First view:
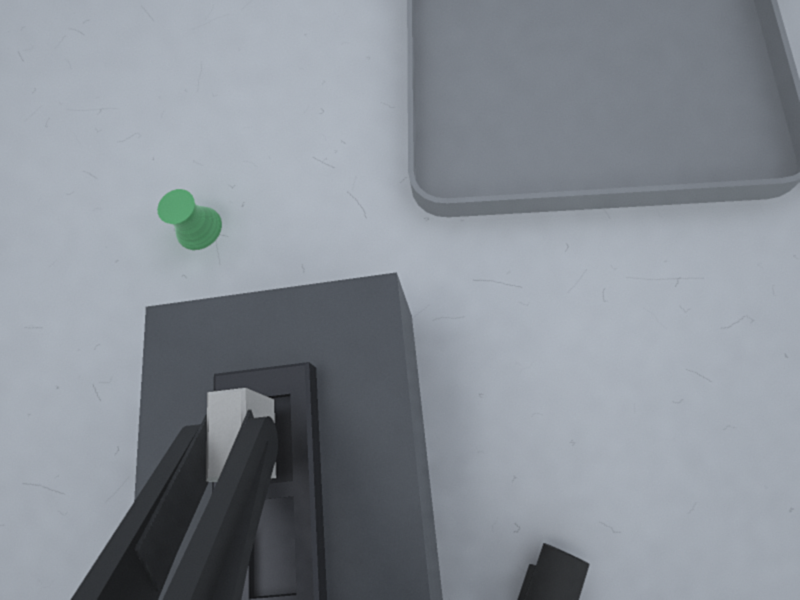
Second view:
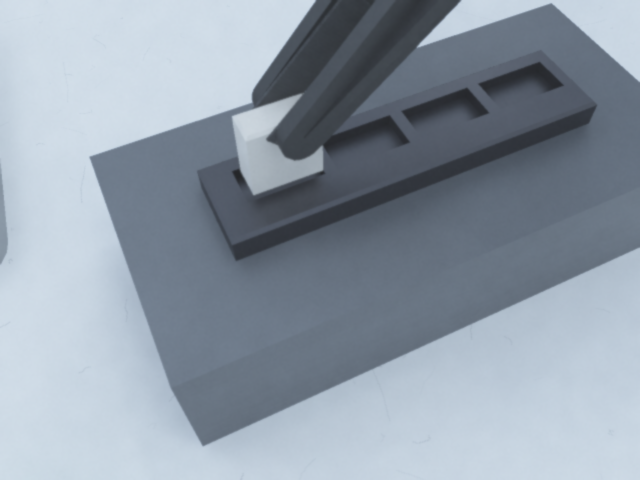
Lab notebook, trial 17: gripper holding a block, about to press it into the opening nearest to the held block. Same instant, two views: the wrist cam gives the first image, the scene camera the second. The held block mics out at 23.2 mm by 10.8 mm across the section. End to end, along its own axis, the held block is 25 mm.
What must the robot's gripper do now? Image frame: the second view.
Shift the block 2.3 mm to the far side. Then slide it straight in.
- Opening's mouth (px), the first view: (269, 438)
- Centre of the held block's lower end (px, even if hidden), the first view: (258, 440)
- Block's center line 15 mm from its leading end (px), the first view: (239, 436)
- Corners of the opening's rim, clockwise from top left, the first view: (247, 398), (290, 393), (293, 481), (247, 485)
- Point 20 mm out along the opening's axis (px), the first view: (244, 432)
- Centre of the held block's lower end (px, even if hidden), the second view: (282, 172)
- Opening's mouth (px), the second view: (278, 172)
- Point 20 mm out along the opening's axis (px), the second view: (273, 127)
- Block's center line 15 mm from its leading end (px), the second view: (279, 138)
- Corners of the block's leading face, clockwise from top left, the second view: (245, 174), (307, 152), (318, 171), (255, 193)
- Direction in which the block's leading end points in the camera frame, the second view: [0.01, 0.57, 0.82]
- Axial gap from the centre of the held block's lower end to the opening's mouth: 2.5 mm
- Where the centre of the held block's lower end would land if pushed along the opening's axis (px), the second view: (282, 177)
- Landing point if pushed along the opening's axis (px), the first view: (261, 440)
